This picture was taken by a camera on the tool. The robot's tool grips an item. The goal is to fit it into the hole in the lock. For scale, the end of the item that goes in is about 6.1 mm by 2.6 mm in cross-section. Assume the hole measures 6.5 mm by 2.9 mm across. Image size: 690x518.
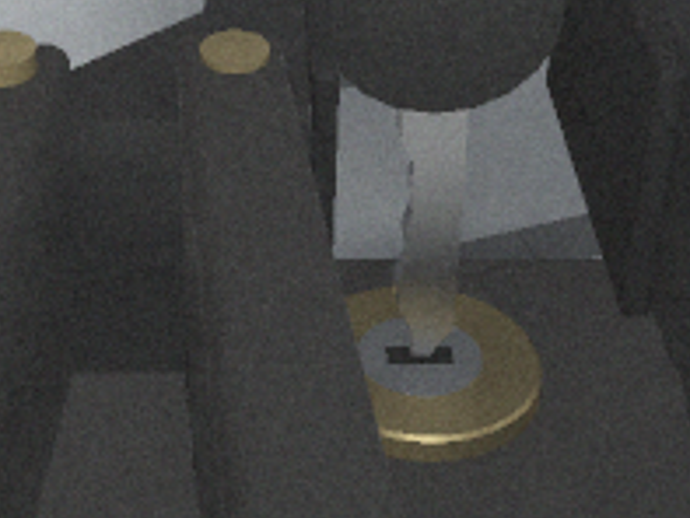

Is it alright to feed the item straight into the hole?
Yes. It's lined up and straight, so guide it straight in.
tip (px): (418, 346)
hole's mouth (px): (419, 355)
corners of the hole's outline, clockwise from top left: (384, 346), (450, 346), (454, 365), (387, 365)
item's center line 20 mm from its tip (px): (428, 169)
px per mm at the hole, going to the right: 10.4
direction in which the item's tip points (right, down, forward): [0.00, 0.92, 0.40]
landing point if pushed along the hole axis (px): (418, 355)
